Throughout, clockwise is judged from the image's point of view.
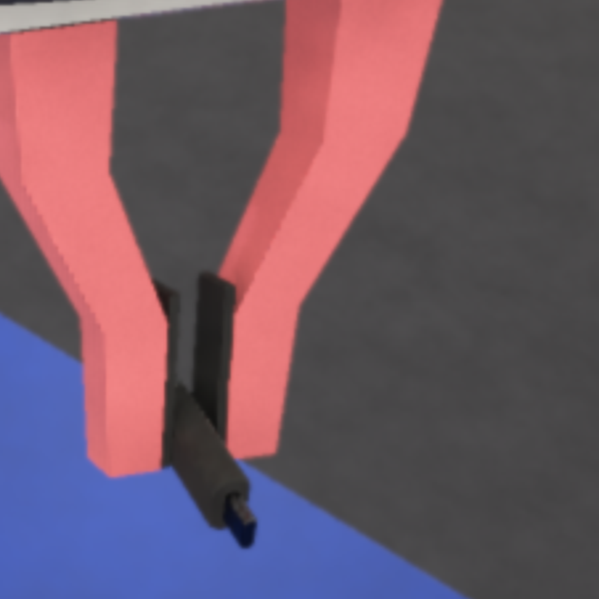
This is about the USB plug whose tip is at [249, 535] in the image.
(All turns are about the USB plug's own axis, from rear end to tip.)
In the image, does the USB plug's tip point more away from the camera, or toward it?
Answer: Toward
